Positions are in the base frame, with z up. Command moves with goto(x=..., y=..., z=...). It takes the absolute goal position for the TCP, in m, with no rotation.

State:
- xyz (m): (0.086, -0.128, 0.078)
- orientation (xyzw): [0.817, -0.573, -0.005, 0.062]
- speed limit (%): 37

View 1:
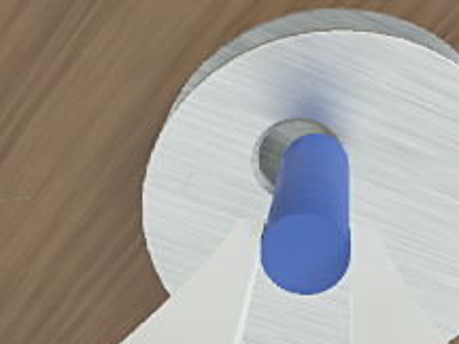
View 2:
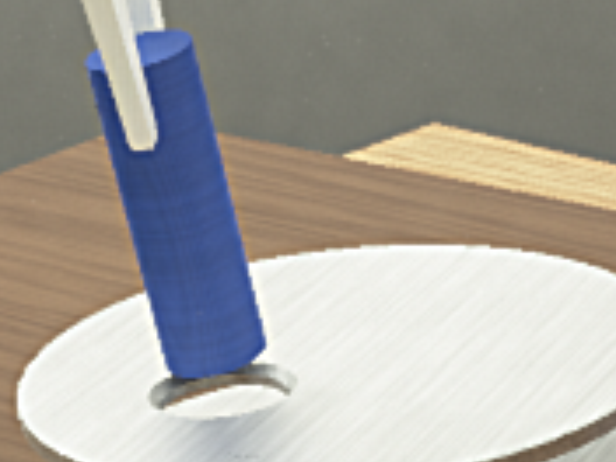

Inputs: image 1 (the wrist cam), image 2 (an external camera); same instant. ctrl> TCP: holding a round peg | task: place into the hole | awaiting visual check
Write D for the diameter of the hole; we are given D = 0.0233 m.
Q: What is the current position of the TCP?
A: (0.086, -0.128, 0.078)

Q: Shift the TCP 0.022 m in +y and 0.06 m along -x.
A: goto(x=0.026, y=-0.106, z=0.078)

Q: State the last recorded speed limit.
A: 37%
